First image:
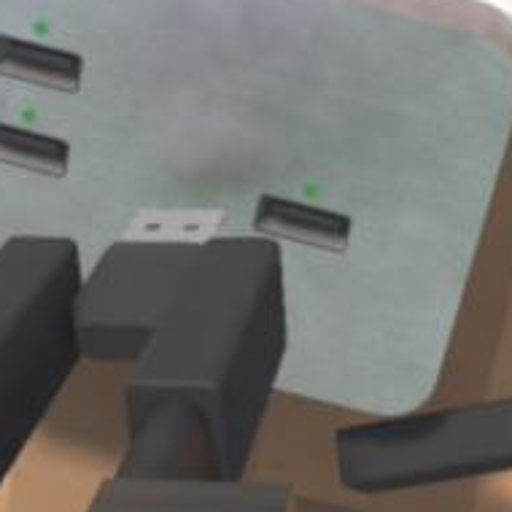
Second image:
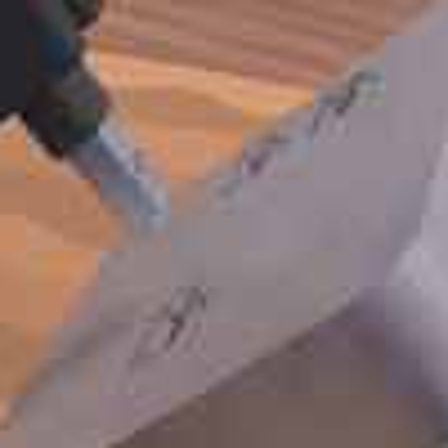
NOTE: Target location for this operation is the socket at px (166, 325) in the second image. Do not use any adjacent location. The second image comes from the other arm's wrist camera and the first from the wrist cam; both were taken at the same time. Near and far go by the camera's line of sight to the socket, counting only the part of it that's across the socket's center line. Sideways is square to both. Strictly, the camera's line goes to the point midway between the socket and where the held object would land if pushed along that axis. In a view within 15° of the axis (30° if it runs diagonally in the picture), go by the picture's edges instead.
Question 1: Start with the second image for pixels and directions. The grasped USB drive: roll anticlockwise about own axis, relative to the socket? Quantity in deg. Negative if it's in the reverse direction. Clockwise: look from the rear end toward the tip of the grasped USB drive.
16
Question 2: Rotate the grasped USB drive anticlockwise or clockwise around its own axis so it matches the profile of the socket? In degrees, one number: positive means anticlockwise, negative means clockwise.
-16
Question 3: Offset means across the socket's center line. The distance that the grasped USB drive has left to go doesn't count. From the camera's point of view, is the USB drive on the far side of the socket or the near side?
The far side
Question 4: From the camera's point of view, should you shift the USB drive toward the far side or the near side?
The near side
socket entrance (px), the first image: (302, 223)
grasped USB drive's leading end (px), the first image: (184, 224)
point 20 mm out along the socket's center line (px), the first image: (276, 291)
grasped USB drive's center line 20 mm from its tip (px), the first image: (146, 294)
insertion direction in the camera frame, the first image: [0.03, -0.42, 0.91]
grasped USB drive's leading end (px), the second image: (153, 213)
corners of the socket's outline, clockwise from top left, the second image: (163, 308), (199, 284), (170, 343), (132, 367)
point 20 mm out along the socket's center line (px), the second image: (43, 180)
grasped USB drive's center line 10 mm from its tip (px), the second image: (96, 144)
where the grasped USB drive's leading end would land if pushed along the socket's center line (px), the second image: (195, 262)
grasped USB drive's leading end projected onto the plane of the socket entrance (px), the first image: (196, 200)
